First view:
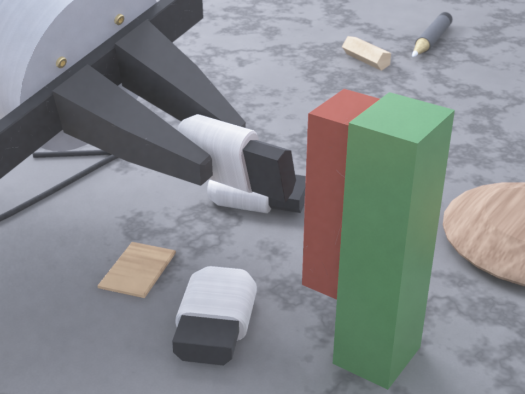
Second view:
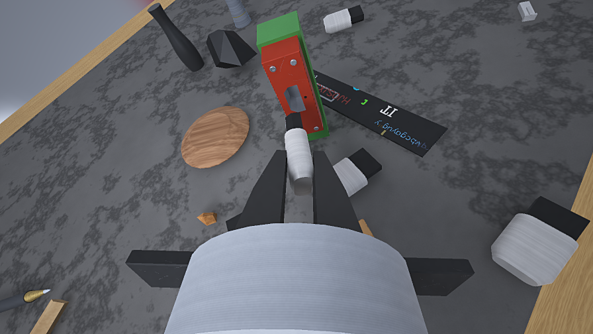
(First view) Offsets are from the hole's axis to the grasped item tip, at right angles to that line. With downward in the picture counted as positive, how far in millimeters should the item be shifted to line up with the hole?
-1.4 mm

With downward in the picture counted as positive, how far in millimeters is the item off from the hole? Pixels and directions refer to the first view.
+1.4 mm

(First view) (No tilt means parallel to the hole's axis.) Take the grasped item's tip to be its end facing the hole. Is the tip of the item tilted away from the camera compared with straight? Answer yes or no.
yes

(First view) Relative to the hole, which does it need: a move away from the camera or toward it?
toward

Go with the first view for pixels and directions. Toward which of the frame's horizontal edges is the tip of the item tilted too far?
Toward the top edge

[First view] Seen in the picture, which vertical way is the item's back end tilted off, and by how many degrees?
Down, 2°
